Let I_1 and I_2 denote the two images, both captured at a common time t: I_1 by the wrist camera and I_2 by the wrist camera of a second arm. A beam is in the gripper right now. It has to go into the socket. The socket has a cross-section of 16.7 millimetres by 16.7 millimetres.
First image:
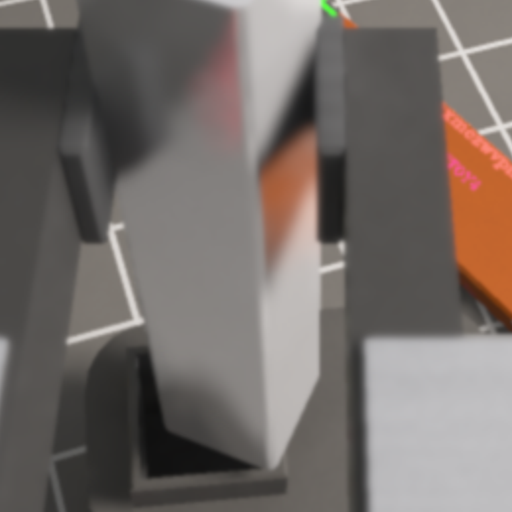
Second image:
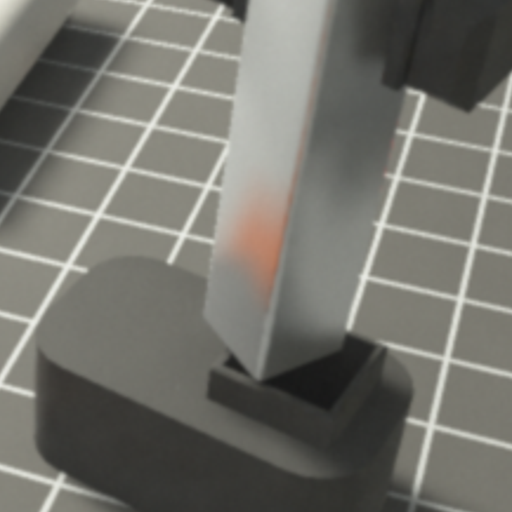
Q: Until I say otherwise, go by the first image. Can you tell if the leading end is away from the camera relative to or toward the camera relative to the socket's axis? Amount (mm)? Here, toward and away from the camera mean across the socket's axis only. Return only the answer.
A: 0 mm
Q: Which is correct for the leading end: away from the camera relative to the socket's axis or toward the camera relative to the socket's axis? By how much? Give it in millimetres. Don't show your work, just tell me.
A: 0 mm
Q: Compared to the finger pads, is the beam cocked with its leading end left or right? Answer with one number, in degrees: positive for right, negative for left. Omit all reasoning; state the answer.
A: 0
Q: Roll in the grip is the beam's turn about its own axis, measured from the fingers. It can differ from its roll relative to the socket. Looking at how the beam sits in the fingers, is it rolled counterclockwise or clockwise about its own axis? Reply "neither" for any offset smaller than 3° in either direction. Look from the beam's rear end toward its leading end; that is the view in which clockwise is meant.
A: clockwise
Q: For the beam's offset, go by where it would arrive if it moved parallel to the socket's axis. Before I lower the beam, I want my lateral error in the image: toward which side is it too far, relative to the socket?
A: The right.
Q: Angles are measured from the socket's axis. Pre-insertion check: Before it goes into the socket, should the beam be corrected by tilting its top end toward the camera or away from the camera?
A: Its top end should be tilted 4° toward the camera.
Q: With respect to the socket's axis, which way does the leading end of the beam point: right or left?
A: right
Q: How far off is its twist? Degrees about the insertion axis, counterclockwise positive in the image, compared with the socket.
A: -29
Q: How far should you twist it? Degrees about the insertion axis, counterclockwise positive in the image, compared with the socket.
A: +29
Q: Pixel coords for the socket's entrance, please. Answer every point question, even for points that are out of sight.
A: (204, 409)
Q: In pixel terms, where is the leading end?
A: (243, 398)
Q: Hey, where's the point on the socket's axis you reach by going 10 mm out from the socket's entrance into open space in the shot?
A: (203, 376)
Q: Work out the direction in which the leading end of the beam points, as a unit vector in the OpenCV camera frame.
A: [0.00, 0.63, 0.78]
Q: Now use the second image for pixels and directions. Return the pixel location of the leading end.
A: (272, 330)
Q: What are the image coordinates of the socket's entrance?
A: (300, 355)
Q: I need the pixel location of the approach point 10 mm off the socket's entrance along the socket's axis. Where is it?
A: (310, 302)
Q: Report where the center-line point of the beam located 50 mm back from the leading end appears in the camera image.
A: (328, 42)
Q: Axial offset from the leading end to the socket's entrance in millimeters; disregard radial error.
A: 2 mm
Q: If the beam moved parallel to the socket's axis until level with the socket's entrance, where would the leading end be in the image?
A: (270, 343)
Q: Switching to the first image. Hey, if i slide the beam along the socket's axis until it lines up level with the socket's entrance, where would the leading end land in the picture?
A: (243, 405)
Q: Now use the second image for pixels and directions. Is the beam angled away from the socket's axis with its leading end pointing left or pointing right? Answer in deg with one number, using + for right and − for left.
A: -1
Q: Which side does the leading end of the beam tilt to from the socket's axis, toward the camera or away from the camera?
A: away
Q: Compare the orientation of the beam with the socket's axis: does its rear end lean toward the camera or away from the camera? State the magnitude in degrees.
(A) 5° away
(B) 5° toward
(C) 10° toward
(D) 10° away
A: B
